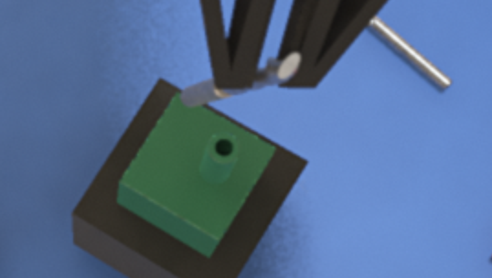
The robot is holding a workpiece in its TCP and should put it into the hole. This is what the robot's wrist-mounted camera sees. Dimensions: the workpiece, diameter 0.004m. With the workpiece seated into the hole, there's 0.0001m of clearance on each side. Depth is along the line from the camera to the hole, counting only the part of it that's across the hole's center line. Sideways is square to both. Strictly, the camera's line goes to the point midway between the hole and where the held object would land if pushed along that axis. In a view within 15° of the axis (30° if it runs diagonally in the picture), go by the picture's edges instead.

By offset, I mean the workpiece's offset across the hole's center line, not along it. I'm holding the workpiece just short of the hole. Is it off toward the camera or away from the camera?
It's off toward the camera.
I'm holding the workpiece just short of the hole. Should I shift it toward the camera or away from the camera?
I should shift it away from the camera.
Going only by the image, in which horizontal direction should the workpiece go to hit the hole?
Rightward
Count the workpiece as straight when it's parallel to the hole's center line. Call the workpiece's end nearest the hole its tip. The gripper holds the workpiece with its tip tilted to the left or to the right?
The tip is tilted to the left.
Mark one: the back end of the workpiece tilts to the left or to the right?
right
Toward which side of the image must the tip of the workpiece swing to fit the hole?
Right
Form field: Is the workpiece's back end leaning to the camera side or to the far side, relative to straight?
The back end leans 13° to the camera side.
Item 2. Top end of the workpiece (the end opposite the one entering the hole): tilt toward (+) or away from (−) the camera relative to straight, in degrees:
13°
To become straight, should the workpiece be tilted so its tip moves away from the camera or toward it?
It should be tilted so its tip moves toward the camera.
